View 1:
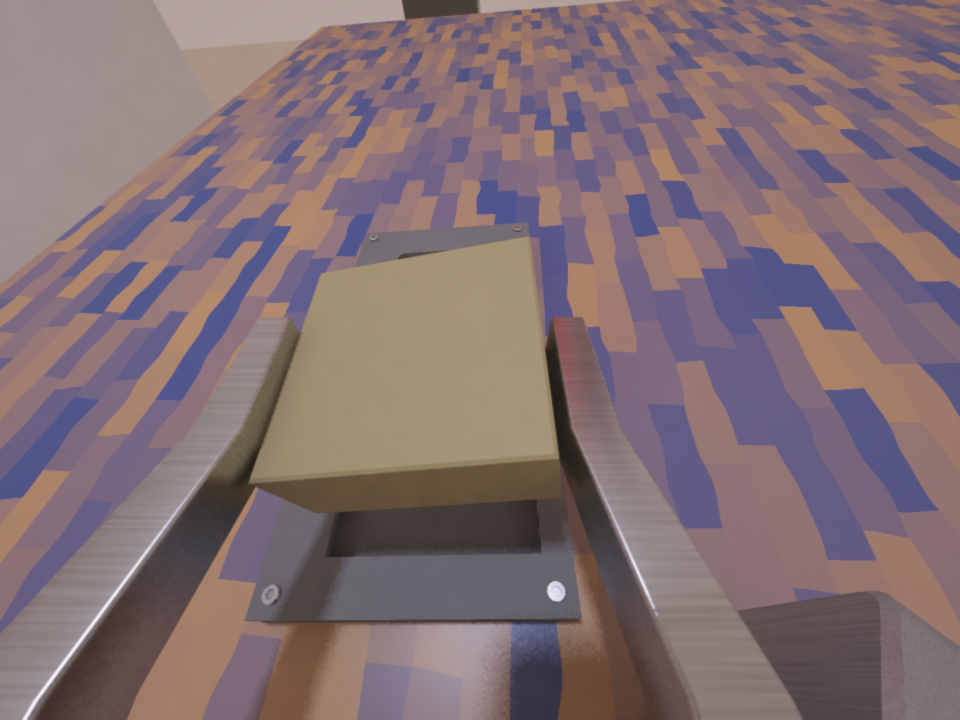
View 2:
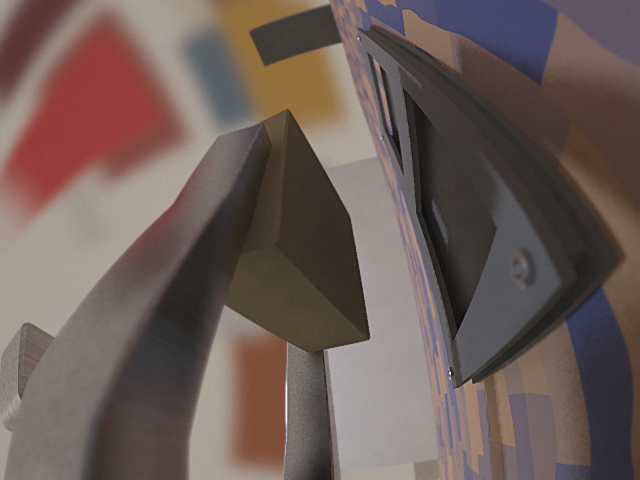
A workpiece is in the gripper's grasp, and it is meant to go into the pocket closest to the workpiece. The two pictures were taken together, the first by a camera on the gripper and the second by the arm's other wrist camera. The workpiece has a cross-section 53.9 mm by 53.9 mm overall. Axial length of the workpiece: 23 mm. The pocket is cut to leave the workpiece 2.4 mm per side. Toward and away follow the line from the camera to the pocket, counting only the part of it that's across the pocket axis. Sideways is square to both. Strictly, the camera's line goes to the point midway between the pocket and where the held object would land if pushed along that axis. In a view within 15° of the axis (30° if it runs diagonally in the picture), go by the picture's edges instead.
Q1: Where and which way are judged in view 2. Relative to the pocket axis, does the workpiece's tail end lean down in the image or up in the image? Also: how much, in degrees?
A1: 7 degrees down

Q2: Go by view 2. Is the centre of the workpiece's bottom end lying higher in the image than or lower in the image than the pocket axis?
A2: Higher

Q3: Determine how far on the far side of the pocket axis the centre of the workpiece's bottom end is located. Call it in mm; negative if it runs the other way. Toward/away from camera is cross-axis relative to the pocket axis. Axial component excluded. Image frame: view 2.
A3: -3.1

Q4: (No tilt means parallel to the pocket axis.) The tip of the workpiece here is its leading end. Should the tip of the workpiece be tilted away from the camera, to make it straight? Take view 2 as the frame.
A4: Yes

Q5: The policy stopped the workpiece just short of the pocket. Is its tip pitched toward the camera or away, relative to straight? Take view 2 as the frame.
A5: Its tip is pitched toward the camera.
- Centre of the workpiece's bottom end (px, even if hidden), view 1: (440,395)
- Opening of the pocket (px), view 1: (438,452)
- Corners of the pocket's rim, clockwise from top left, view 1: (365,379), (525,372), (542,553), (325,557)
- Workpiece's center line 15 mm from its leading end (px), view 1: (420,362)
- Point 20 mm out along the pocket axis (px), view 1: (427,421)
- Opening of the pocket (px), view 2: (437,217)
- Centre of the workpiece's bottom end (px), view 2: (331,223)
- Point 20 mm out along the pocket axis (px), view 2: (371,230)
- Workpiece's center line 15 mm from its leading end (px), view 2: (285,239)
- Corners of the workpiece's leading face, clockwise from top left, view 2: (289,110), (350,216), (370,337), (279,241)
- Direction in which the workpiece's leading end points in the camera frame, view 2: [0.91, -0.31, -0.28]
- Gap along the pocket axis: 31.0 mm
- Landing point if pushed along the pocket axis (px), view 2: (436,201)
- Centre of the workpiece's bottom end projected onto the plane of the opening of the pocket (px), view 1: (456,447)

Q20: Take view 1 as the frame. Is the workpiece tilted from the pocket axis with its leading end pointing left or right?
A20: Right

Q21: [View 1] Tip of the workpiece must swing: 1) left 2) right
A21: 1
